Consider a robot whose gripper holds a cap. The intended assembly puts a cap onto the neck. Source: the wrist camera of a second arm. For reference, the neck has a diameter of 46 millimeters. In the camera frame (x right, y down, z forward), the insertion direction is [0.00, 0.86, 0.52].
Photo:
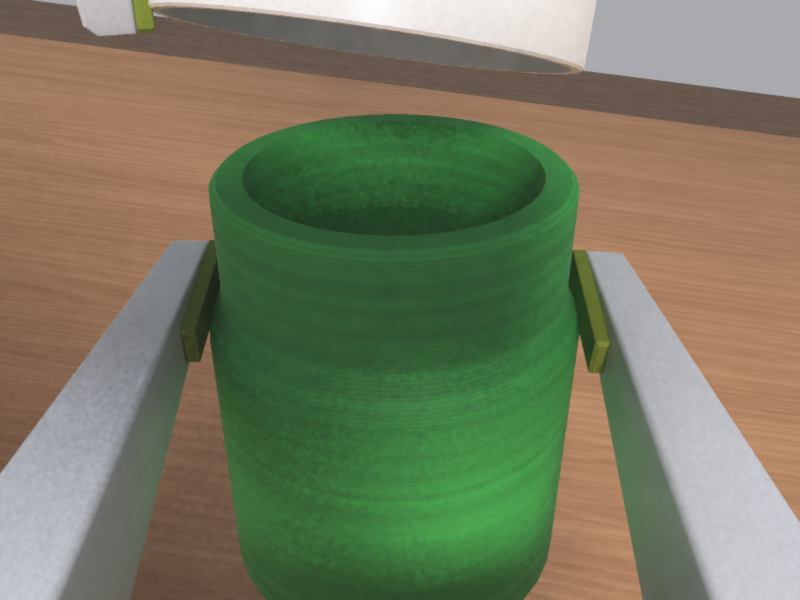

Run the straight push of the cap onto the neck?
No. Tilt the cap's rear end 8° left and 17° closer to the camera, pivoting on its leading end. Move the cap 2.8 mm right. Then guide it straight on.
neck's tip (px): (394, 169)
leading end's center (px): (369, 44)
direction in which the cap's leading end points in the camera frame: [-0.13, 0.96, 0.24]
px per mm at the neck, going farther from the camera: 3.0
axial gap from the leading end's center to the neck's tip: 15.4 mm
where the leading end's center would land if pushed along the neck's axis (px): (371, 170)
